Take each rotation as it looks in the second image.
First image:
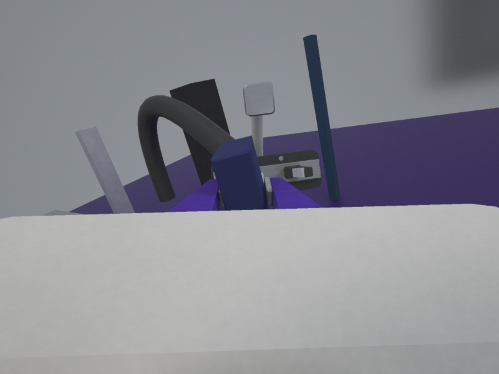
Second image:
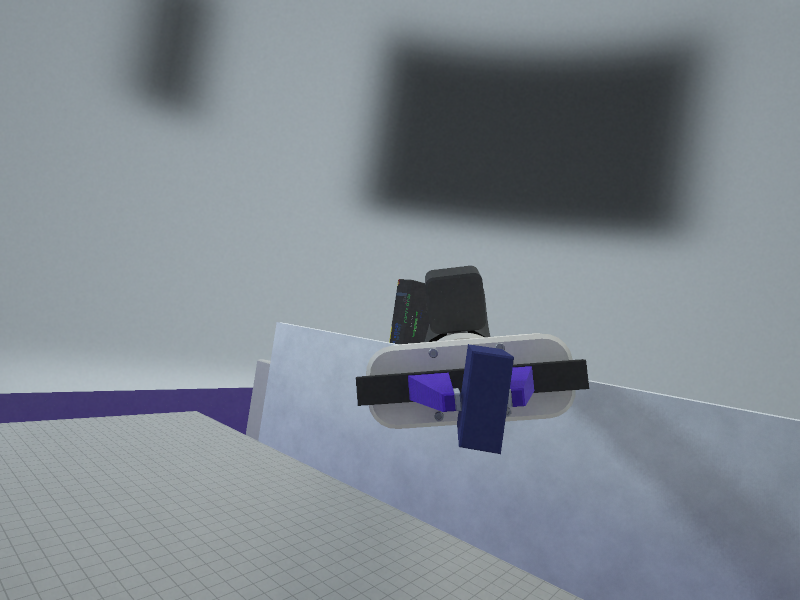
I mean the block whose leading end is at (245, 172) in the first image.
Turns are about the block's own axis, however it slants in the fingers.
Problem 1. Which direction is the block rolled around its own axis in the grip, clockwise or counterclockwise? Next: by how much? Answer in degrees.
13° clockwise
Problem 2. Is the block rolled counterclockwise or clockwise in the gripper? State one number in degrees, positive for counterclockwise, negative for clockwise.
-13
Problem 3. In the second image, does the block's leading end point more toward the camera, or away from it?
Toward
